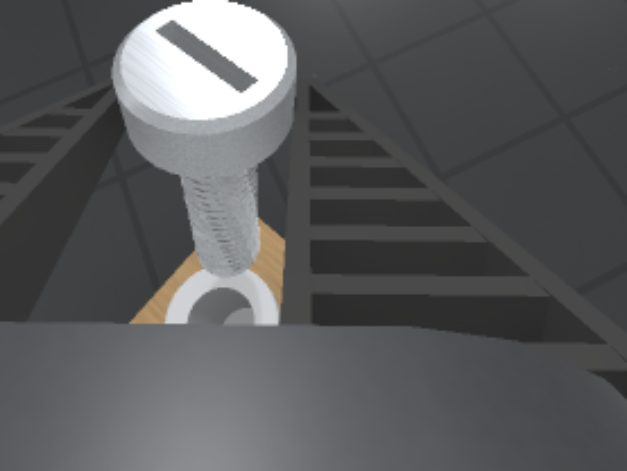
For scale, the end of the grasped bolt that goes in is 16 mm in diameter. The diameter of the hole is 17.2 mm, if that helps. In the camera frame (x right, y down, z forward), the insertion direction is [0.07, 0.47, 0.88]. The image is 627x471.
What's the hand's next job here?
Tilt the grasped bolt's rear end 7 degrees left and 14 degrees down in the image, pivoting on its tip. Shift the grasped bolt 2 mm left and 17 mm down in the image. Then guide it straight in.
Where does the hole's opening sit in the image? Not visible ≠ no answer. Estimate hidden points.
[220, 323]
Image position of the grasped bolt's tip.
[228, 248]
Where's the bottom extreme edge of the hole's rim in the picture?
[218, 361]
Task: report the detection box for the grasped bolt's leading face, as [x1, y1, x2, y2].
[198, 222, 256, 275]
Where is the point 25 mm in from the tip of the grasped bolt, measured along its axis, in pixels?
[221, 196]
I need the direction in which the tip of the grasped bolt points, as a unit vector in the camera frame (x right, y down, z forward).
[-0.05, 0.67, 0.74]
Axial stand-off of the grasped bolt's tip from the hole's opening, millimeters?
Unclear when looking along the axis: probably 0 to 12 mm. A look from the side would settle it.
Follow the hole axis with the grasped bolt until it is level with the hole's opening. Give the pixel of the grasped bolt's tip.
[233, 254]
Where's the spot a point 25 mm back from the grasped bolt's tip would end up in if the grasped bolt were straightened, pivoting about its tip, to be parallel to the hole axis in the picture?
[205, 222]
